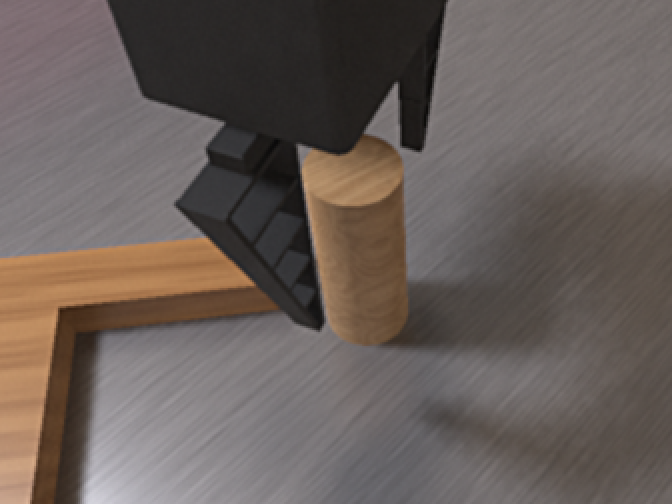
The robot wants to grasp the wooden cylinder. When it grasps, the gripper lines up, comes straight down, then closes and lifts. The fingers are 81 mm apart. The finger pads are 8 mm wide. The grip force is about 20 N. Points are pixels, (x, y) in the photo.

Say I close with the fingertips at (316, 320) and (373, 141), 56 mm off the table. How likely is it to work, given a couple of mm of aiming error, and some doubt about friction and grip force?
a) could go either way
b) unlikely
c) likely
c
